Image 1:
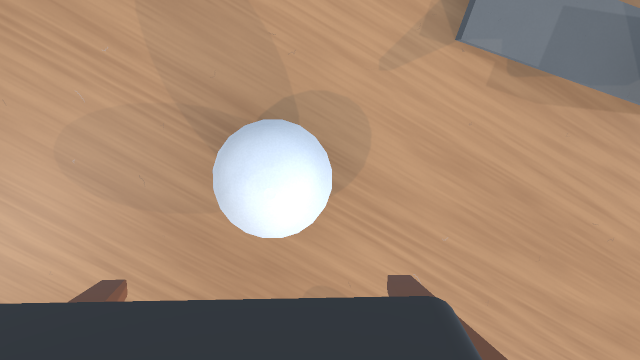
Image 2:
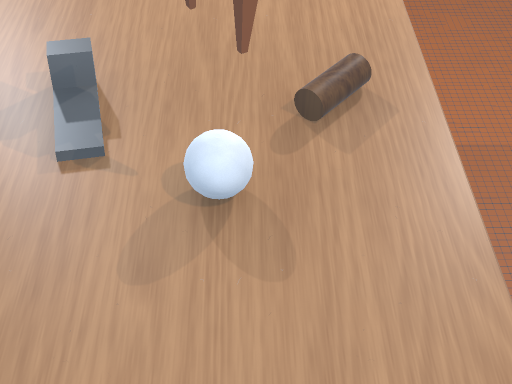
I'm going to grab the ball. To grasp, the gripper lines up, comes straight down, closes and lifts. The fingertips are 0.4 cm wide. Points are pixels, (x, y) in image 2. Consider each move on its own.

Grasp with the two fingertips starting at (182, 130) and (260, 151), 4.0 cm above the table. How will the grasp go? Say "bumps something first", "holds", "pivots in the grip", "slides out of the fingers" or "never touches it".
slides out of the fingers

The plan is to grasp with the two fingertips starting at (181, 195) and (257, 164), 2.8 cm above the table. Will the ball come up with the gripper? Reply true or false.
false

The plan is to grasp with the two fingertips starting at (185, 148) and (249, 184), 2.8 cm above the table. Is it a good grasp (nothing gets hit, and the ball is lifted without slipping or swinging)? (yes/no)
yes

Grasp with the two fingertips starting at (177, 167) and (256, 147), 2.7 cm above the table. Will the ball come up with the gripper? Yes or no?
Yes

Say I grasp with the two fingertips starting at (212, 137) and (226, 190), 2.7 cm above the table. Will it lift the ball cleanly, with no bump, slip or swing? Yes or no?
Yes

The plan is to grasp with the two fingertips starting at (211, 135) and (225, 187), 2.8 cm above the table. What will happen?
It's held firmly, and lifts cleanly.

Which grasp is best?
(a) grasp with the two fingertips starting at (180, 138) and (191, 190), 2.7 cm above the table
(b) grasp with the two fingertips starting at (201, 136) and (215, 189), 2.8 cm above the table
(b)

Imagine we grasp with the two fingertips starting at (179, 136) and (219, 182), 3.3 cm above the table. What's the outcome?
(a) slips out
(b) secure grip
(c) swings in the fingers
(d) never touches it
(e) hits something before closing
a

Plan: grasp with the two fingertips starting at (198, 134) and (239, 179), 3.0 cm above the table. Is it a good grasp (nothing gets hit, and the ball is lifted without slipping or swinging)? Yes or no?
Yes
